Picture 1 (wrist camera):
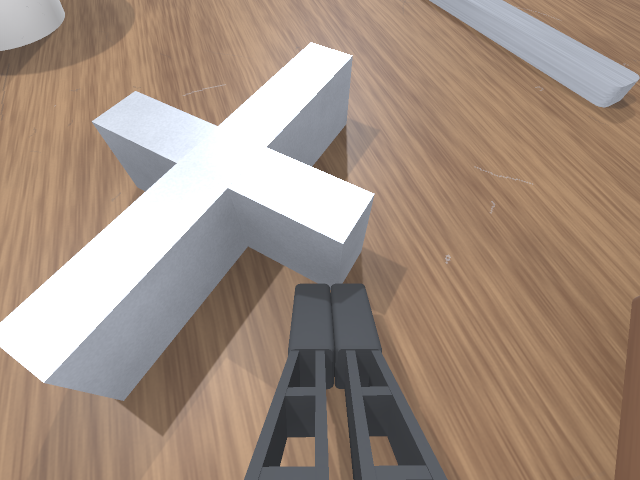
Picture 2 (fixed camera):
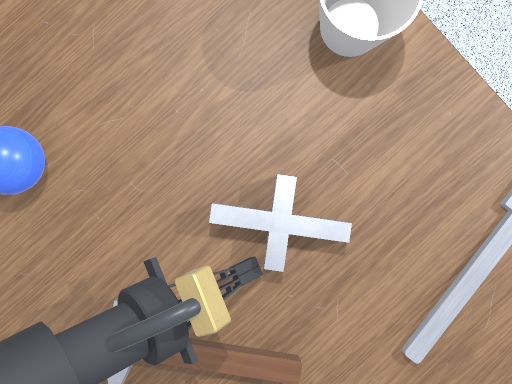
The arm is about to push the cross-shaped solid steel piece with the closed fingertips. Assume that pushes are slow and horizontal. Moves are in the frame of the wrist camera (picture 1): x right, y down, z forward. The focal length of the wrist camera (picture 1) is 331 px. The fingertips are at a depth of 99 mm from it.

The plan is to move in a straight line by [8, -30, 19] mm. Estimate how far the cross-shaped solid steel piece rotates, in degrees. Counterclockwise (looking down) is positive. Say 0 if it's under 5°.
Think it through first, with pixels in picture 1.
The push goes from [329, 301] to [350, 206].
In picture 1, it goes mostly up.
The center of mass is at [233, 189]. Projected to the push's height, it's at [236, 199].
The push's line passes right of the center of mass.
Pushing up, right of the center of mass, turns it counterclockwise.
Answer: 25
